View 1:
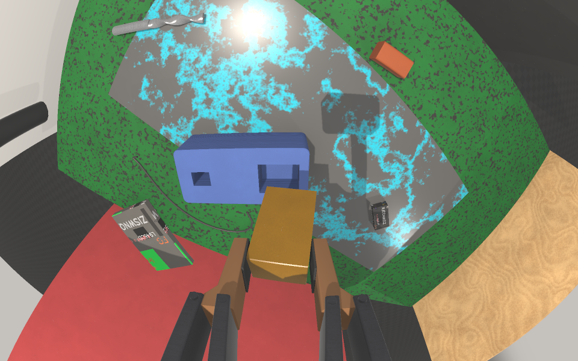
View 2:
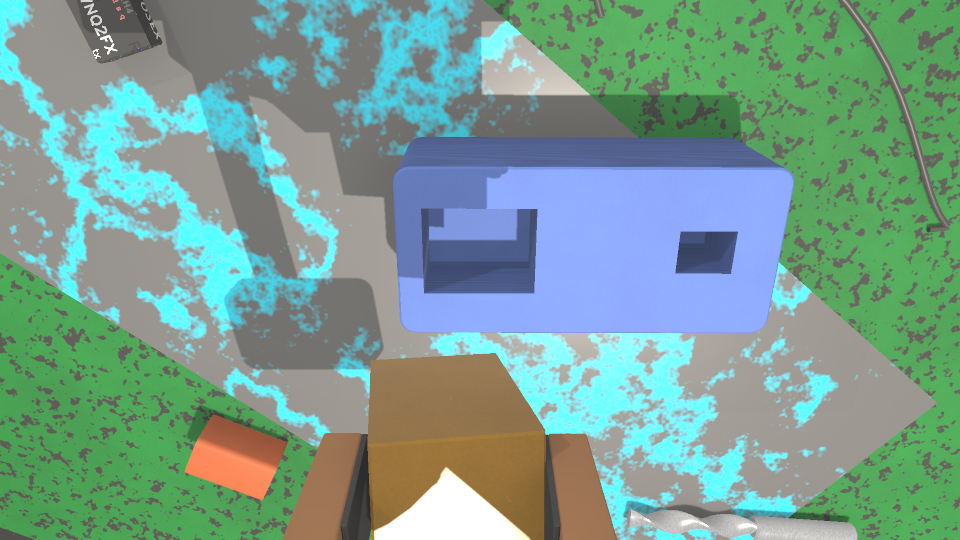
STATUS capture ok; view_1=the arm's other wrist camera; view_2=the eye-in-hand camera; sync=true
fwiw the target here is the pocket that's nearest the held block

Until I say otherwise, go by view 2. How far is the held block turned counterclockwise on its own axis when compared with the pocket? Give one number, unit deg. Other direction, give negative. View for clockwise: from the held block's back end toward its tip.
0
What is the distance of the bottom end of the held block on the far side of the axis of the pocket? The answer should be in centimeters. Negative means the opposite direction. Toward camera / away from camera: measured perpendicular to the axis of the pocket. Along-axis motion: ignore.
2.1
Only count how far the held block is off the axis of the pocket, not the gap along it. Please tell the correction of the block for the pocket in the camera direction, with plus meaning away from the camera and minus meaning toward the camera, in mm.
-21 mm
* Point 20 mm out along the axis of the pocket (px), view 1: (278, 188)
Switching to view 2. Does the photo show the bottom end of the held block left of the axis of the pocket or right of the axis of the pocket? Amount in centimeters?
Left, 1.2 cm
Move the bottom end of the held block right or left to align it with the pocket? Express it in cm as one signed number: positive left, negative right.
-1.2
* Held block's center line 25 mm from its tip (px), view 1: (286, 226)
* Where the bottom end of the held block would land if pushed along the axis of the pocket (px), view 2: (446, 299)
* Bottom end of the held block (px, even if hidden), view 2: (435, 401)
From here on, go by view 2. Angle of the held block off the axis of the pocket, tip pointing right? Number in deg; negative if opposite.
-8
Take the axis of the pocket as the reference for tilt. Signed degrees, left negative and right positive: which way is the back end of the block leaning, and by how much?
+8°
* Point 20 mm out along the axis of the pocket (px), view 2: (479, 272)
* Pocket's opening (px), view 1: (278, 179)
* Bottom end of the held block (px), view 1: (291, 200)
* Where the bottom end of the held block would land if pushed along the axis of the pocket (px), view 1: (291, 162)
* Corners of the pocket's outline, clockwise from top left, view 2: (421, 208), (537, 208), (534, 293), (423, 293)
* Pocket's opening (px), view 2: (479, 252)
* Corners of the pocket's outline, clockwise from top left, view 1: (257, 164), (299, 164), (298, 193), (259, 193)
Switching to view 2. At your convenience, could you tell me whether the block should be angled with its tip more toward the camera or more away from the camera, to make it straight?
Toward
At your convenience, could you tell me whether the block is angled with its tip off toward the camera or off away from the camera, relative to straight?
Away
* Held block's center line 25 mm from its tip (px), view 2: (443, 434)
